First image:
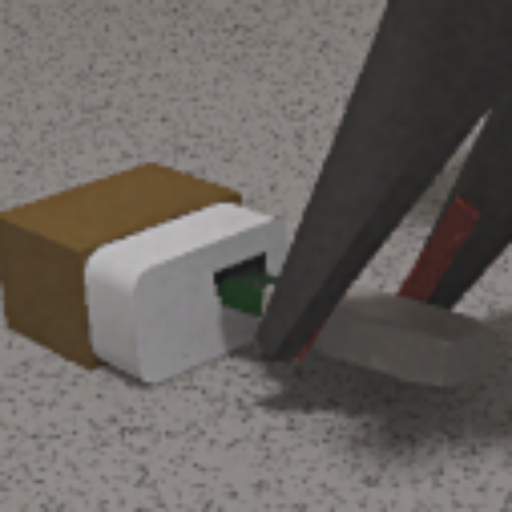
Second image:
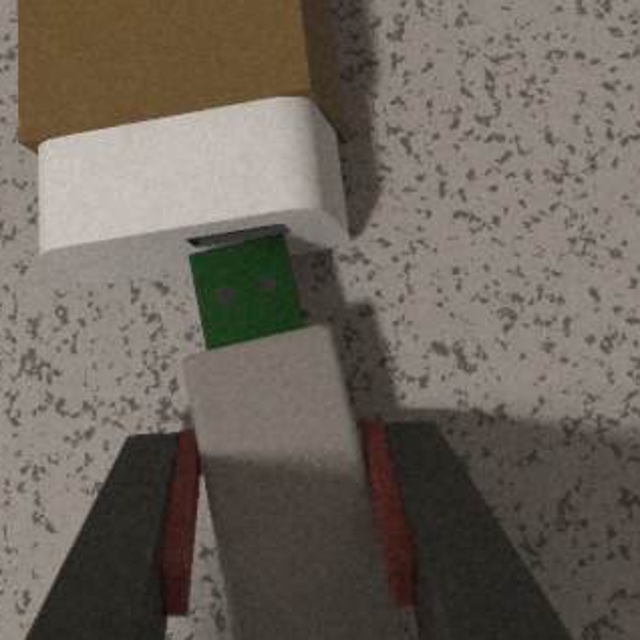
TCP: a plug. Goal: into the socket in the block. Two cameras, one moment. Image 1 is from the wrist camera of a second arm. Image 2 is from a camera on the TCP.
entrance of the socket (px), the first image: (241, 274)
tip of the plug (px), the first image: (241, 288)
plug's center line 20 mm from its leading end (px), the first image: (328, 314)
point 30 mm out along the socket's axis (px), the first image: (359, 321)
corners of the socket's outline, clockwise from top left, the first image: (213, 272), (265, 251), (267, 276), (215, 298)
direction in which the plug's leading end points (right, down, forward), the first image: [-0.75, -0.16, 0.64]
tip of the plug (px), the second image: (236, 248)
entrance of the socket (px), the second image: (238, 235)
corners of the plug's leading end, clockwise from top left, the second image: (187, 253), (283, 232), (284, 242), (190, 263)
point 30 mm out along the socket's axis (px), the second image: (263, 504)
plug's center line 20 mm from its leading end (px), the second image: (272, 416)
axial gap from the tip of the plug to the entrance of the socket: 0.9 mm
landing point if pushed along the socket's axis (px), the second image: (236, 240)
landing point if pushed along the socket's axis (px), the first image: (237, 287)

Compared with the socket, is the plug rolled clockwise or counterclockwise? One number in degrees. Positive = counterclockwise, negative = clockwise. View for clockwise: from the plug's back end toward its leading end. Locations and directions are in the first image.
-14

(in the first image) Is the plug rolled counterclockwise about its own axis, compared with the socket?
no

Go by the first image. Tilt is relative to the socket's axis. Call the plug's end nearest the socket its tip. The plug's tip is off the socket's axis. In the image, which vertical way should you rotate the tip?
Up

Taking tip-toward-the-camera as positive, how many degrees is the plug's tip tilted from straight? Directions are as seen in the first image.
6 degrees

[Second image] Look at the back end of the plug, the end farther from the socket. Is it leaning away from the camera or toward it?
Toward it

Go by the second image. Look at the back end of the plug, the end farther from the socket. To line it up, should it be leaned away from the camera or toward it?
Away
